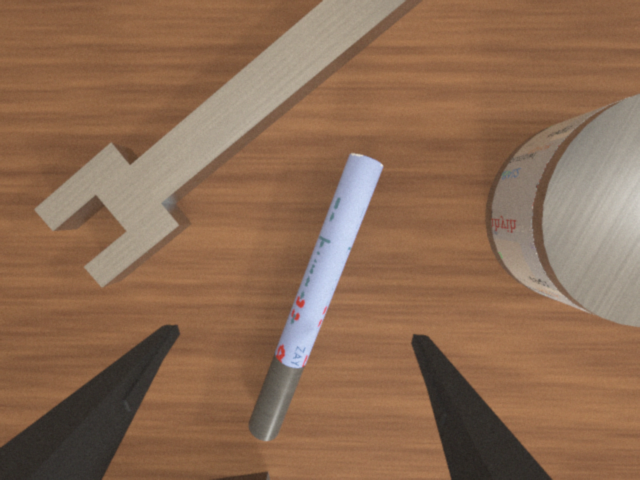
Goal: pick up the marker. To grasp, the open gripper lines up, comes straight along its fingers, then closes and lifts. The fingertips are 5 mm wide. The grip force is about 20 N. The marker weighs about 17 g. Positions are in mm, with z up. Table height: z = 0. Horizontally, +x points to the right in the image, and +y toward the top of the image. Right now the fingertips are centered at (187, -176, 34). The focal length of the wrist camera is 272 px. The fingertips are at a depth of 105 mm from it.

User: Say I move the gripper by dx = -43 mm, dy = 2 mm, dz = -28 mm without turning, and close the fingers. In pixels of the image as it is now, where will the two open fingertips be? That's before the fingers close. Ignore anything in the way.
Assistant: (123, 300) and (306, 307)

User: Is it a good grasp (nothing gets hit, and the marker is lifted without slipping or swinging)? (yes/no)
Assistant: no

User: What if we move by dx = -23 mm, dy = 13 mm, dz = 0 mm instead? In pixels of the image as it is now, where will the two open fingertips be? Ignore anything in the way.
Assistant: (118, 295) and (352, 304)
